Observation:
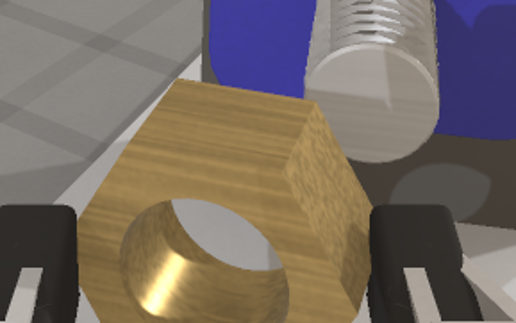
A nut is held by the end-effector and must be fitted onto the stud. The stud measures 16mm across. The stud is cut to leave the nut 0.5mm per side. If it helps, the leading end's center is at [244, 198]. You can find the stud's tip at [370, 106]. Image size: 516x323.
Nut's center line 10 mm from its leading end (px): [214, 256]
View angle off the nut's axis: 37 deg
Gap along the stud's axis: 13.4 mm
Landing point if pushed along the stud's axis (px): [259, 127]
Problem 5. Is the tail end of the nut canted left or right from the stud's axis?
Left
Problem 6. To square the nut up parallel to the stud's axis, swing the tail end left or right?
Right
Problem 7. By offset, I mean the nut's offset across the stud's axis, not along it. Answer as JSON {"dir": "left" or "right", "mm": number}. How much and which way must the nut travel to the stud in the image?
{"dir": "right", "mm": 12.3}
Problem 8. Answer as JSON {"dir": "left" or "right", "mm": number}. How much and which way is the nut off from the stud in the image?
{"dir": "left", "mm": 12.3}
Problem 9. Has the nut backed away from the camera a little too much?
Yes
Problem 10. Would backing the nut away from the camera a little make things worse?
Yes
